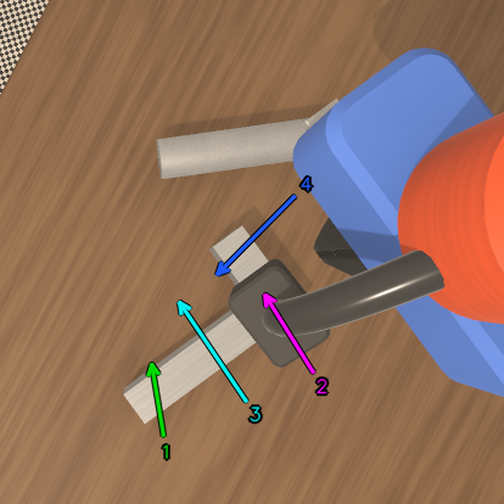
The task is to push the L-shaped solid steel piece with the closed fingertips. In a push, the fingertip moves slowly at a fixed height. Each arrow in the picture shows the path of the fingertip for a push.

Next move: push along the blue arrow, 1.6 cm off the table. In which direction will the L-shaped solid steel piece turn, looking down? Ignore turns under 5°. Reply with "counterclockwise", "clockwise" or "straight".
counterclockwise
